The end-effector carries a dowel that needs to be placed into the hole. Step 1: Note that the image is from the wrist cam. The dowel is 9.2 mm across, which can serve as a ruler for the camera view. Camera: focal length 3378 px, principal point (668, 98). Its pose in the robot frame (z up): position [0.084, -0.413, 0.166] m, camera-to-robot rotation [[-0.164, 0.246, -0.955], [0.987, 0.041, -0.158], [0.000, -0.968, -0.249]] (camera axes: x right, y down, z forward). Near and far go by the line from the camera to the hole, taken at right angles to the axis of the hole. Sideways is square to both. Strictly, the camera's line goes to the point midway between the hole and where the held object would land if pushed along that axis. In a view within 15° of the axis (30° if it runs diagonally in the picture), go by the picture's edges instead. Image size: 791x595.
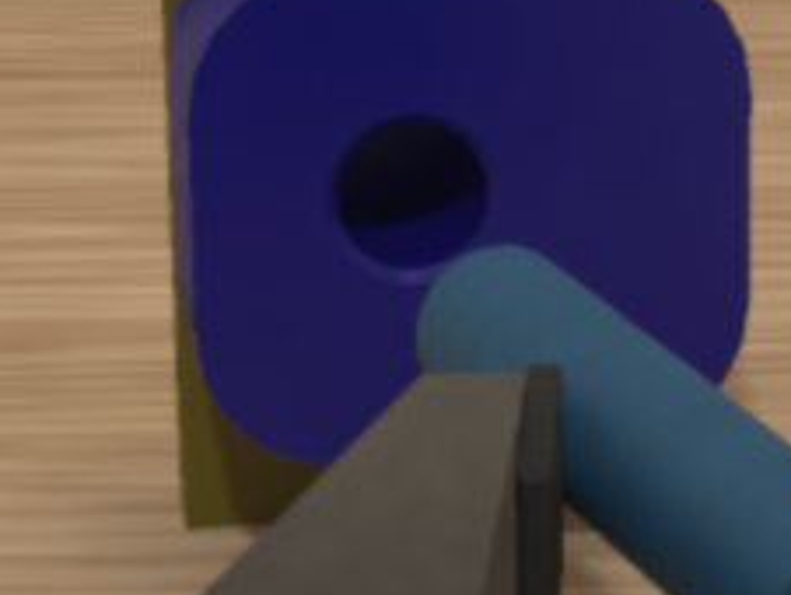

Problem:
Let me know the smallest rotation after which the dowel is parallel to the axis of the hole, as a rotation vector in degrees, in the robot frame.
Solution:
[1, -2, -13]
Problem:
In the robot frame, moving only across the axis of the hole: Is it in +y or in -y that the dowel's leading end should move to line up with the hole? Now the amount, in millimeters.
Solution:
-y, 0.9 mm
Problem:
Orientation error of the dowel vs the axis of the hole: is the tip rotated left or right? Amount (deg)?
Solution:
Left, 11°
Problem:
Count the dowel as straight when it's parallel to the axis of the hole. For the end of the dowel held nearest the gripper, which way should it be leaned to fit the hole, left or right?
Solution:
left
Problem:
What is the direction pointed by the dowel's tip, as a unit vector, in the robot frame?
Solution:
[-0.82, -0.57, 0.03]
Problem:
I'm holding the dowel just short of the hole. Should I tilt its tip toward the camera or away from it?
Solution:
Away from the camera.
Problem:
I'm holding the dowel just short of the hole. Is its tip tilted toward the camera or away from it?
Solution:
Toward the camera.
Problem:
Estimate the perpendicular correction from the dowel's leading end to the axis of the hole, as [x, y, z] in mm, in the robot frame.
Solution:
[0.3, -0.9, -0.1]
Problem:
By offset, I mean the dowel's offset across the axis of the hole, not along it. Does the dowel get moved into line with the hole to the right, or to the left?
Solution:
left
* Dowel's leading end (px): (495, 326)
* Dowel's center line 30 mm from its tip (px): (742, 531)
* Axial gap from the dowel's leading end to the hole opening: 25.5 mm
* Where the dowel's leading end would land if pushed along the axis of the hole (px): (429, 198)
